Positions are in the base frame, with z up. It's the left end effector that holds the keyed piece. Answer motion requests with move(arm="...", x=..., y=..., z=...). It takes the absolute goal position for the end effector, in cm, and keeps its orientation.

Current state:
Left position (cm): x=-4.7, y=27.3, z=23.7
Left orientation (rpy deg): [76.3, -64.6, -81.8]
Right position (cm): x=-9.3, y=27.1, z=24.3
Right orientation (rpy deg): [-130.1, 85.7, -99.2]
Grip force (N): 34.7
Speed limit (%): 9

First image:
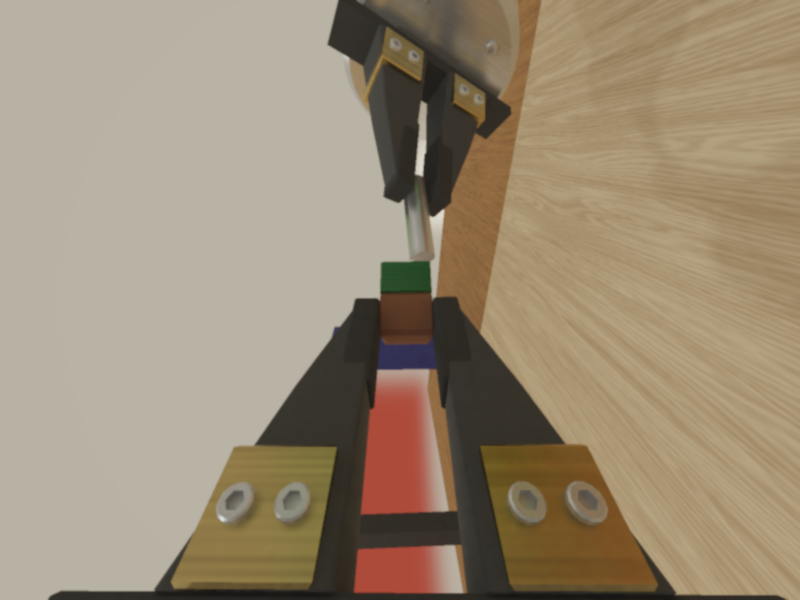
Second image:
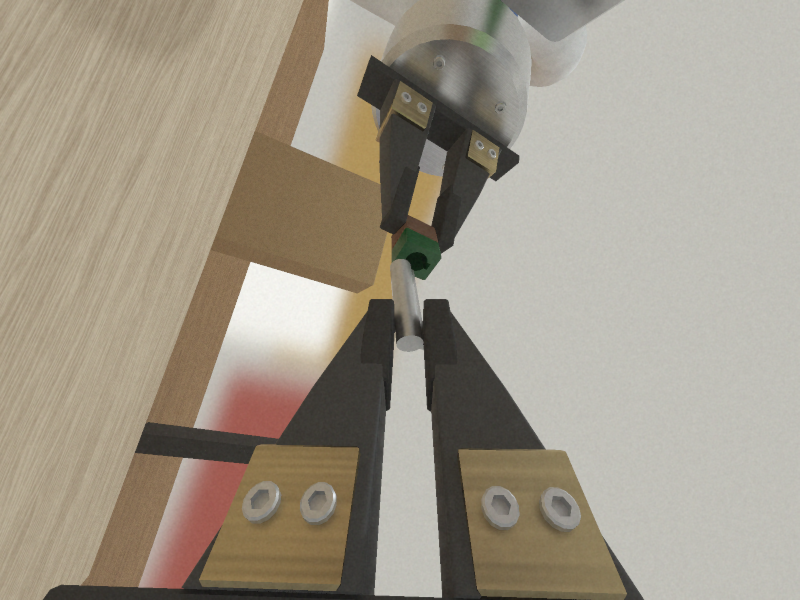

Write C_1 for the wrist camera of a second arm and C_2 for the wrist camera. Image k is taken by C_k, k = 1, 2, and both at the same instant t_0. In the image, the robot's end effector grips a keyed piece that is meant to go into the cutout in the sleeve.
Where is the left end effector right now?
x=-4.7, y=27.3, z=23.7
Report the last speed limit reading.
9%
